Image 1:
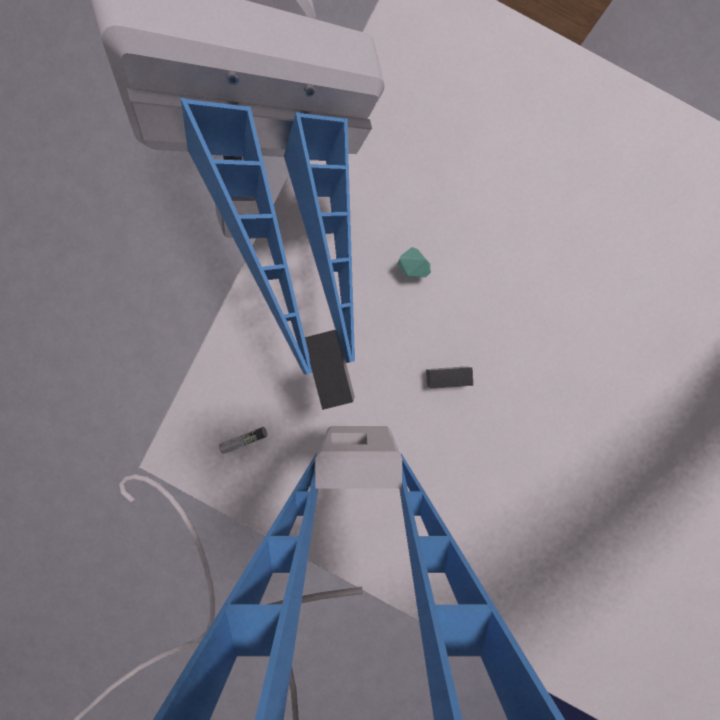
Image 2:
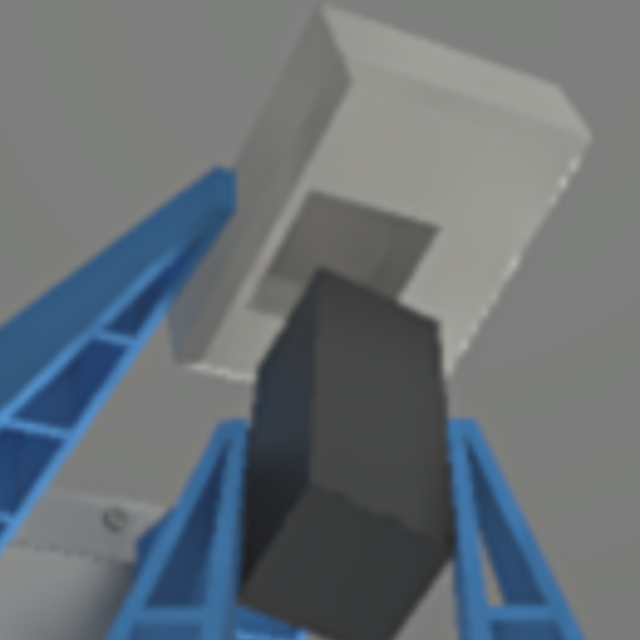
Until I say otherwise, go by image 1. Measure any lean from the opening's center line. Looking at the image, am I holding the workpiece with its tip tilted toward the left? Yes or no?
No
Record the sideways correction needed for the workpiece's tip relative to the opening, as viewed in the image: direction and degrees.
Left, 14°
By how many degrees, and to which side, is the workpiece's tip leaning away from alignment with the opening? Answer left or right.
14 degrees, right
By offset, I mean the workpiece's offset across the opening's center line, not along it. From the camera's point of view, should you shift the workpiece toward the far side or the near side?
The near side
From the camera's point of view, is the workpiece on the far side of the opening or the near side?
The far side
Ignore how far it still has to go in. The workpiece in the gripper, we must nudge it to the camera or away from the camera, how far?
To the camera, 1.6 mm.
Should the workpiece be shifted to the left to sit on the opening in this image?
No
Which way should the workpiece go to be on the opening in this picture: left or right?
right
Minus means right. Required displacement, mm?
-4.7 mm
